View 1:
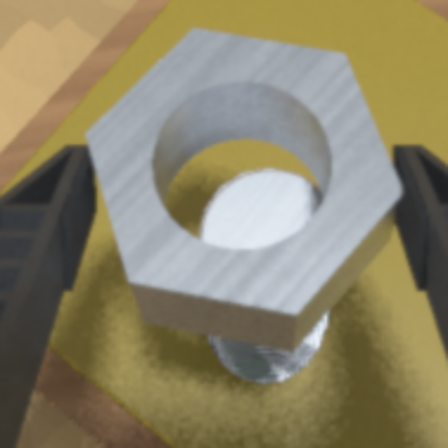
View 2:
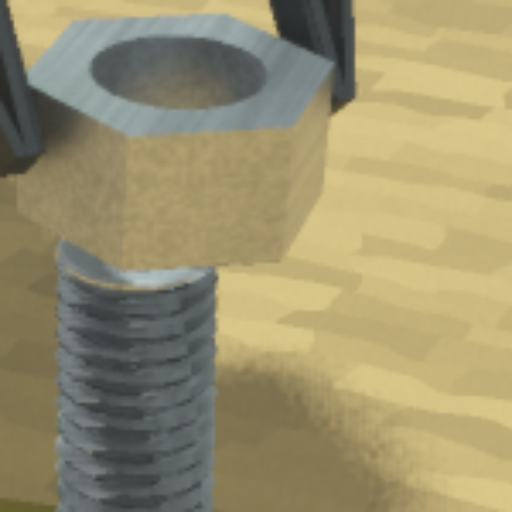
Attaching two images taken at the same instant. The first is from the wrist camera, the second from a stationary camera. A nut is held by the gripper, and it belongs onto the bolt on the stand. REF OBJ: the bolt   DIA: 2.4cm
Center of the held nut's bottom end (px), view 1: (244, 213)
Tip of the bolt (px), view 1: (272, 237)
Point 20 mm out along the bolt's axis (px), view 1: (276, 197)
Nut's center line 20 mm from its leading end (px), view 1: (242, 163)
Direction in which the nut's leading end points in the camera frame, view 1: [0.02, 0.47, 0.88]
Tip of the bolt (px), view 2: (137, 245)
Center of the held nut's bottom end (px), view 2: (171, 203)
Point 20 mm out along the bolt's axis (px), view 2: (138, 116)
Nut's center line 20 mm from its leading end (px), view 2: (178, 73)
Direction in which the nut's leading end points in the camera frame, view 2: [-0.02, 0.85, 0.52]
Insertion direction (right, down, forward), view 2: [0.02, 0.87, 0.49]
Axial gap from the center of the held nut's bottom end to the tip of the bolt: 6.6 mm
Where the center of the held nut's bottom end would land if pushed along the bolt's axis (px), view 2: (170, 245)
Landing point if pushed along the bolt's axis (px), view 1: (244, 226)
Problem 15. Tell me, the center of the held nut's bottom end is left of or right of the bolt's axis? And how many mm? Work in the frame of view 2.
Right, 4.8 mm
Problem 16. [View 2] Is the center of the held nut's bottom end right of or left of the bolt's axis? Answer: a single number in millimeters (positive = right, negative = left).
4.8
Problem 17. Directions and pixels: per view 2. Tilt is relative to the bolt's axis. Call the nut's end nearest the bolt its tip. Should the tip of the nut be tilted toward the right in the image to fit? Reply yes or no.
yes
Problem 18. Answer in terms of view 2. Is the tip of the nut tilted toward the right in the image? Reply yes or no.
no
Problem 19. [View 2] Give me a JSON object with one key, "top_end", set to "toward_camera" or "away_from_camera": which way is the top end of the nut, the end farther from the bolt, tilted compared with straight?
{"top_end": "toward_camera"}
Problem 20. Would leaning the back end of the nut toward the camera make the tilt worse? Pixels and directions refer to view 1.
No
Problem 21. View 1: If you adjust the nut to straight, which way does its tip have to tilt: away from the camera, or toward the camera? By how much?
Away from the camera, 3 degrees
